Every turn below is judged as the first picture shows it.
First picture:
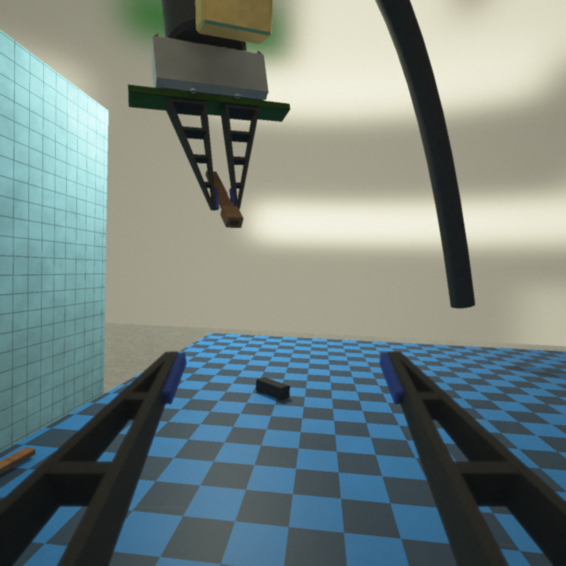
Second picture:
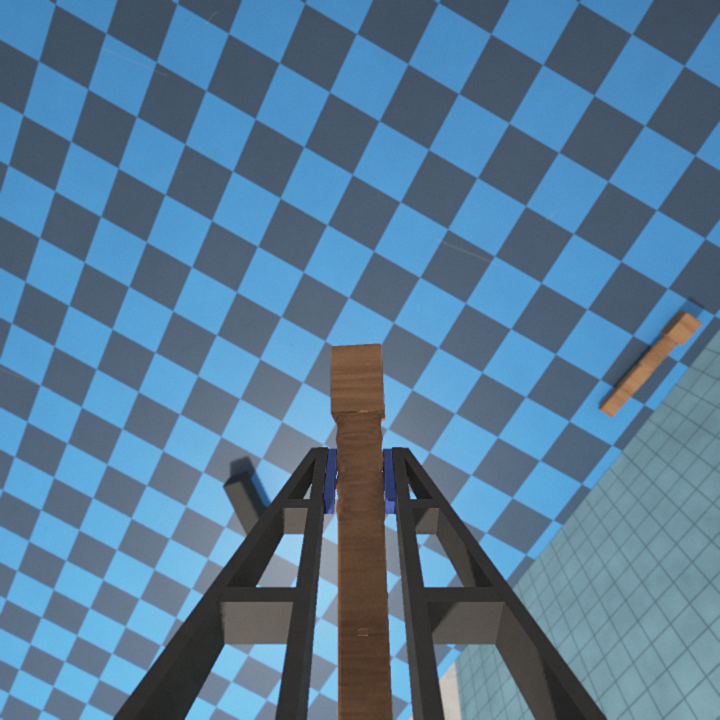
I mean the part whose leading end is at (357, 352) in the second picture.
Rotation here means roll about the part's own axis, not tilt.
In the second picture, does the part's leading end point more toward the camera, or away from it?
away
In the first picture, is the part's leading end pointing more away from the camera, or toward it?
toward
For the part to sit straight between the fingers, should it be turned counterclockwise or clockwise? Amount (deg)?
counterclockwise, 5°
